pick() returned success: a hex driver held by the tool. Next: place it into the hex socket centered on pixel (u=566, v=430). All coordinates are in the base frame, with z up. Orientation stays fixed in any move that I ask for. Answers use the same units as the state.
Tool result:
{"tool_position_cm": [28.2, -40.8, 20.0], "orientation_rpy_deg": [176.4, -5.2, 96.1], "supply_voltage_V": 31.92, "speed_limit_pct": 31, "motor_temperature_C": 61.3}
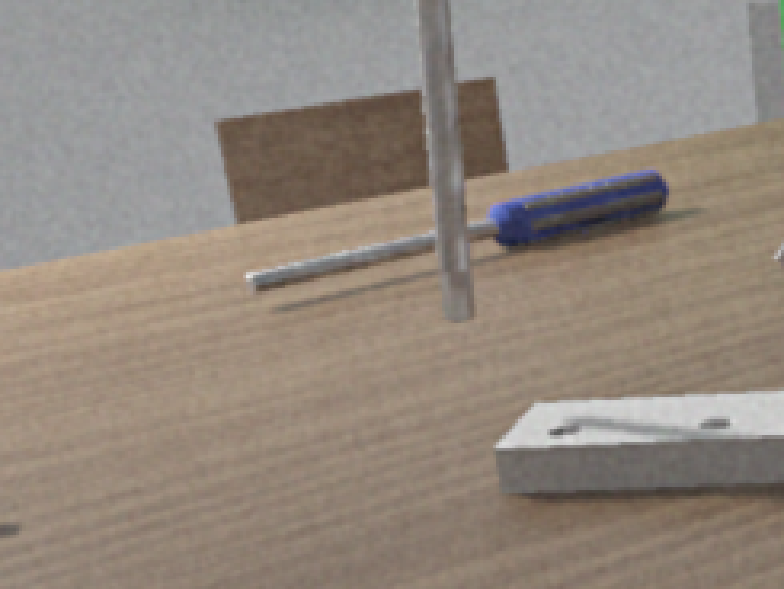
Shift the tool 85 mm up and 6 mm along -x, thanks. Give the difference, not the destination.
[-0.6, 0.0, 8.5]
